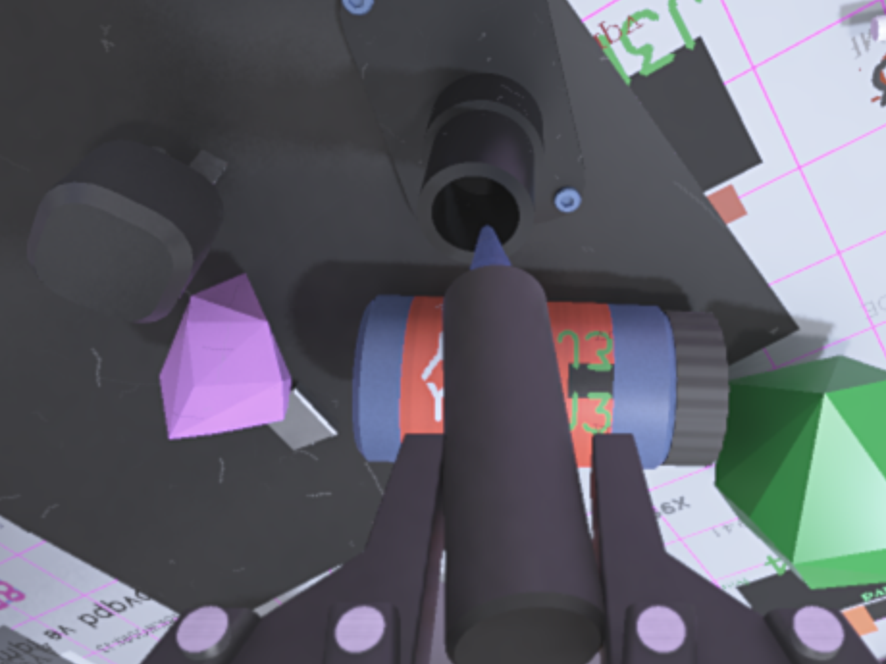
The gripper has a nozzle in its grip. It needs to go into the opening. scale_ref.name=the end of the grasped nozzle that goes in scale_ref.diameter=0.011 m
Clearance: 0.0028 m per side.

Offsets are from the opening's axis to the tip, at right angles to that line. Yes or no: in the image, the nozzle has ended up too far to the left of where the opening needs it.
No

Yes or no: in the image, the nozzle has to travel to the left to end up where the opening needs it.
Yes

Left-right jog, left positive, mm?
2 mm

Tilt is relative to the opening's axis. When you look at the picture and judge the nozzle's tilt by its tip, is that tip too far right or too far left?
The tip is too far left.

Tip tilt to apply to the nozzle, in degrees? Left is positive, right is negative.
-6°

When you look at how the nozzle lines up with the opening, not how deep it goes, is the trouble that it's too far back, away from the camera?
Yes

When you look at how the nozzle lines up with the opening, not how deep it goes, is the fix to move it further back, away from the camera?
No
